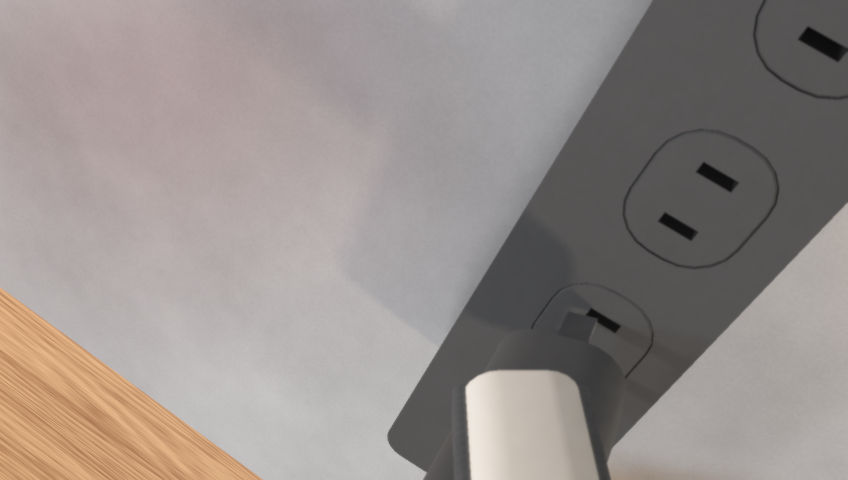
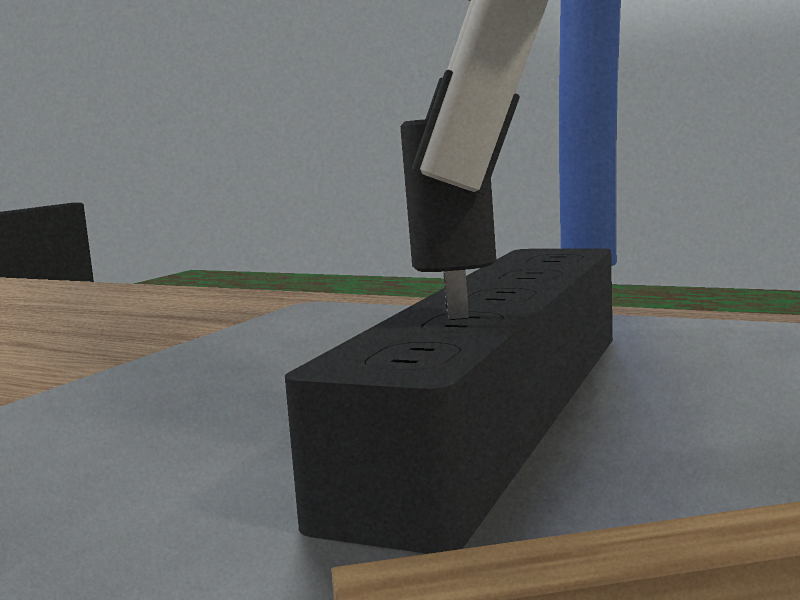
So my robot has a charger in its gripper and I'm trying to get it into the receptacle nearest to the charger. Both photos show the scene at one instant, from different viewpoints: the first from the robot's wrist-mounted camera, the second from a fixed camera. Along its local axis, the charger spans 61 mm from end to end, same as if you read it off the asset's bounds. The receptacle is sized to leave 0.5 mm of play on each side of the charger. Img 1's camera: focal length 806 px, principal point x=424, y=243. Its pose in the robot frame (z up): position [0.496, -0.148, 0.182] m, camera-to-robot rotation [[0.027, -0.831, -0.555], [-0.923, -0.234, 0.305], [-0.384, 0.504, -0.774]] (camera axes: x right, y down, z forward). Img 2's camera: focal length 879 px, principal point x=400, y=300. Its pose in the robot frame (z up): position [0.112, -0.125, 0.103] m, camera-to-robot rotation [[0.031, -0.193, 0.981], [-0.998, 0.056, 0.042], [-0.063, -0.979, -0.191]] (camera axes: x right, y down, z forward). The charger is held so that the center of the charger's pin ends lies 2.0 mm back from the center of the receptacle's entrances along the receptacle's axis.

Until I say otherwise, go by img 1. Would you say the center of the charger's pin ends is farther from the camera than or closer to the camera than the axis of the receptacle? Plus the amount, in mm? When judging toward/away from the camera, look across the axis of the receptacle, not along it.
closer, 0.4 mm
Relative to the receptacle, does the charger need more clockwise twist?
Yes.
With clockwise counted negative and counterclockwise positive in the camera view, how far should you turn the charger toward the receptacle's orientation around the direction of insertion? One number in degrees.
-23°
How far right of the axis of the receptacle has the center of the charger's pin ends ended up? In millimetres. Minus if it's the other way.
-1.7
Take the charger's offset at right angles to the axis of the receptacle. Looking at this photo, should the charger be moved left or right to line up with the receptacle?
It should be moved right.
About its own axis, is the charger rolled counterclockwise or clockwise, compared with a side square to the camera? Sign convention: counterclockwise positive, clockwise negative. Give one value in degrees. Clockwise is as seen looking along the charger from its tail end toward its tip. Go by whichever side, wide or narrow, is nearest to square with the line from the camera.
12
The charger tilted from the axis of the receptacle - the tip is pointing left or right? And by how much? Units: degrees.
right, 1 degree
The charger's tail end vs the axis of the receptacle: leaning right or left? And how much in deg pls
left, 1 degree
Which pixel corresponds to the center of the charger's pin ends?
x=579, y=340
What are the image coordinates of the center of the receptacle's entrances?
x=588, y=338
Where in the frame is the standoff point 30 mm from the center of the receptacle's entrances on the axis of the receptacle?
x=552, y=433
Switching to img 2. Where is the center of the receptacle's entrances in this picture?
x=462, y=321
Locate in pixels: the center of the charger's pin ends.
x=457, y=315
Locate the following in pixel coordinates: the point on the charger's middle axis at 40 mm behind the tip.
x=447, y=187
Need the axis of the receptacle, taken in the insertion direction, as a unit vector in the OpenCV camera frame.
[0.06, 0.98, 0.19]
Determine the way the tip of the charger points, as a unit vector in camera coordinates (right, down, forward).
[0.09, 0.98, 0.18]
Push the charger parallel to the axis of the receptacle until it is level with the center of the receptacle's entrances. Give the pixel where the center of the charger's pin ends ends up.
x=457, y=321
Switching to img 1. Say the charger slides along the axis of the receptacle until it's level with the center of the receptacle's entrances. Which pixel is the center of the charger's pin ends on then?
x=581, y=334
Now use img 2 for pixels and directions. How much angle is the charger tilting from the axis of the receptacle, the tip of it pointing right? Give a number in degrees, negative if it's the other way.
1
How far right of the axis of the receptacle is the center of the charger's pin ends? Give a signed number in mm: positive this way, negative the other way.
-1.6
